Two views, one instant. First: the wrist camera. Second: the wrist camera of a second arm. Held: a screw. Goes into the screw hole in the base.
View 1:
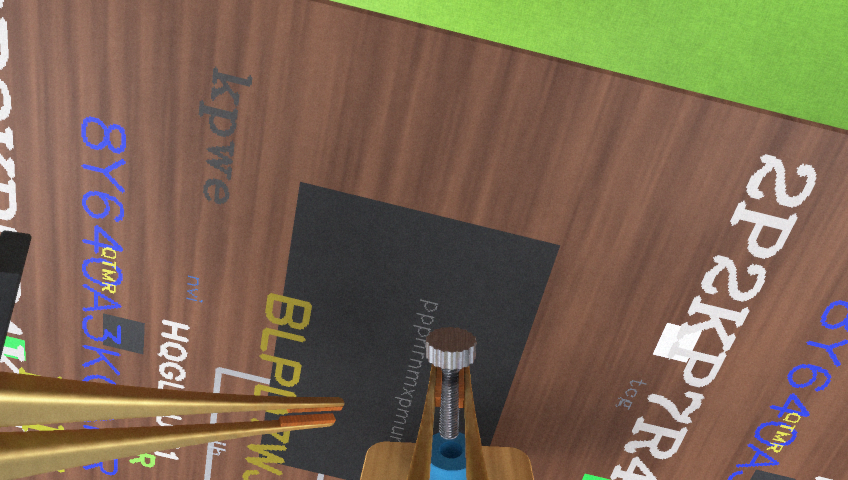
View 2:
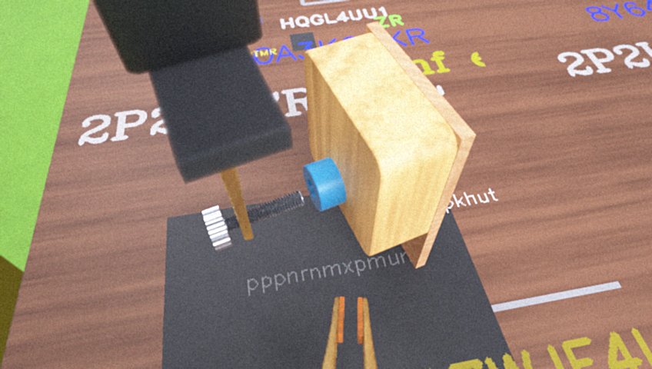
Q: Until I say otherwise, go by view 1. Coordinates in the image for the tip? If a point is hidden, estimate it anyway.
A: (449, 433)

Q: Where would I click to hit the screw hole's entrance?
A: (451, 449)

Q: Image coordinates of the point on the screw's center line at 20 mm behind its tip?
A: (449, 391)

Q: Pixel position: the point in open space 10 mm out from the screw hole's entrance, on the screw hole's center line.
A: (451, 429)

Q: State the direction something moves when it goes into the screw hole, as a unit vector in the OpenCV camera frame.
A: [0.00, 0.95, 0.31]

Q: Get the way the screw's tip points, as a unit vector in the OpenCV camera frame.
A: [0.00, 0.95, 0.31]

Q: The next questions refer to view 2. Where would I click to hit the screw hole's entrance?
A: (311, 188)

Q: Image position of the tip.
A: (301, 197)

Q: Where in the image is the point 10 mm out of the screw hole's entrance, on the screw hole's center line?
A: (291, 196)

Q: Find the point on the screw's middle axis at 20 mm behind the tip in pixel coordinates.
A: (260, 212)

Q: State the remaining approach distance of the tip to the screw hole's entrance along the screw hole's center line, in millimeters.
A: 5.8 mm

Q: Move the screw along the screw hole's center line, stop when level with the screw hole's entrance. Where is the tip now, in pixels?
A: (312, 193)

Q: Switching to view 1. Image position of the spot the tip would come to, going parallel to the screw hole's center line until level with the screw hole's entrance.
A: (448, 444)

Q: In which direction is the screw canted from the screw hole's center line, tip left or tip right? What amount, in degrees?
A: 0 degrees

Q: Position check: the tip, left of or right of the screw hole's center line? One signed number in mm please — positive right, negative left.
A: -1.0

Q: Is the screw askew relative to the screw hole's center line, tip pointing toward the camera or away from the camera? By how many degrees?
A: 0 degrees

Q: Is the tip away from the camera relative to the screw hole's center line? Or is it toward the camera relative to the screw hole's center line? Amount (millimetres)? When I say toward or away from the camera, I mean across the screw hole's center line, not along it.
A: 2.7 mm away

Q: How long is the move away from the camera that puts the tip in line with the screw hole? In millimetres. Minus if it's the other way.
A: -2.7

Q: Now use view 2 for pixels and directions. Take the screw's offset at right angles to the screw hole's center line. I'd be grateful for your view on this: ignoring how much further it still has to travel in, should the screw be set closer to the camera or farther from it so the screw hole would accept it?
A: closer

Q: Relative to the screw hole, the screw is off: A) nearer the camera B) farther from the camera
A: B

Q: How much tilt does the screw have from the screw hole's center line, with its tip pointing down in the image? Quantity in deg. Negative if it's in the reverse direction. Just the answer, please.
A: 0
